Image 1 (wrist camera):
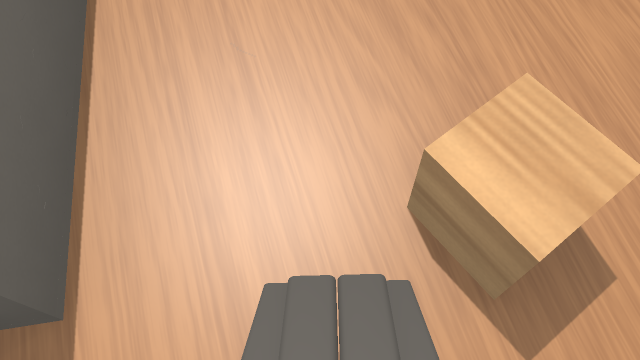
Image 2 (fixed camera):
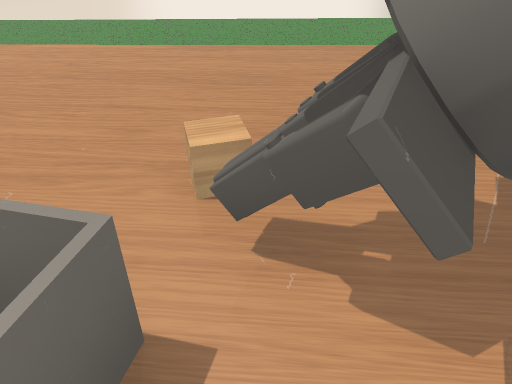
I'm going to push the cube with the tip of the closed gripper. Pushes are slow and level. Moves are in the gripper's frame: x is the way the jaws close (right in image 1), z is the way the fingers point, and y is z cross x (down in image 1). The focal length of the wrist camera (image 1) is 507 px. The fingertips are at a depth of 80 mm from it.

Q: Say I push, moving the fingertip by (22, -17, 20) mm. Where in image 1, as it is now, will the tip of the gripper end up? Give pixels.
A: (455, 171)

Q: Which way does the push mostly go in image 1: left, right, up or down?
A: up

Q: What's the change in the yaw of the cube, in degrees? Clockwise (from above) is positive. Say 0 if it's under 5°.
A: 19

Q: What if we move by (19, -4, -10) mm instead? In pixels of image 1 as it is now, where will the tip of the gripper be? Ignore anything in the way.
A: (481, 342)
